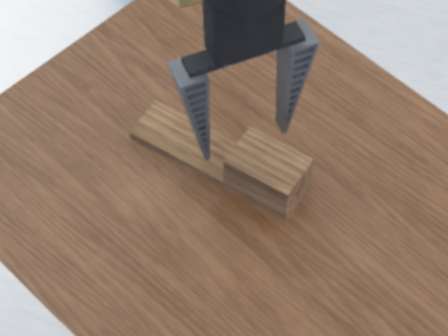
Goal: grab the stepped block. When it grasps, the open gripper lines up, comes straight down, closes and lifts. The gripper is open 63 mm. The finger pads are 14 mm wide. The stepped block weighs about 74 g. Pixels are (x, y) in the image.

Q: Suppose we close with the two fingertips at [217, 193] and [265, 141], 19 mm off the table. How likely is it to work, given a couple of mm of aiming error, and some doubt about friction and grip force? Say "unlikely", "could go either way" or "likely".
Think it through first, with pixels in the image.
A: Way in: clear.
The fingers overlap it by 21 mm from their tips.
Width at the pads: 39 mm
Once gripped, the pads press on it head-on.
Weight: about 74 g
Center of mass: [244, 165], 2 mm horizontally from the middle of where it's gripped
The pads can hold that.
Answer: likely
